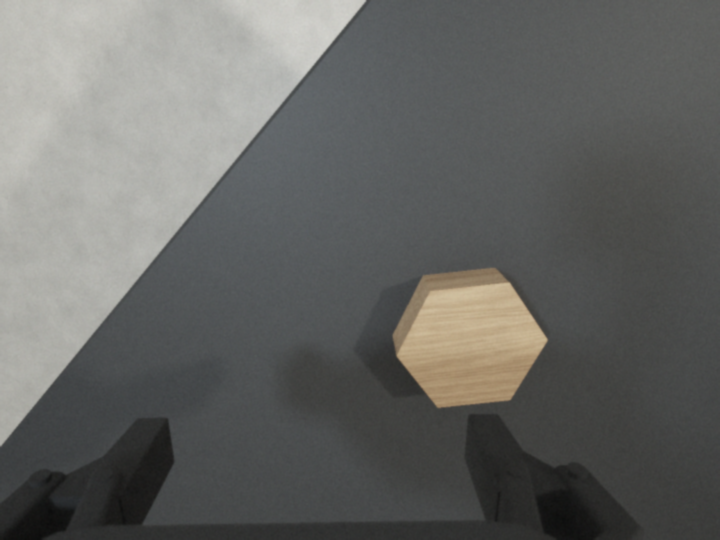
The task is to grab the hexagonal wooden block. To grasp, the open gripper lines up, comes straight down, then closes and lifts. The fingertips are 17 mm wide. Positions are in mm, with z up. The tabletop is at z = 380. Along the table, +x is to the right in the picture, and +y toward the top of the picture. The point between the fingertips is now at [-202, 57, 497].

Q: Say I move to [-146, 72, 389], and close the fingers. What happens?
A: A finger catches its edge, and pushes it aside.
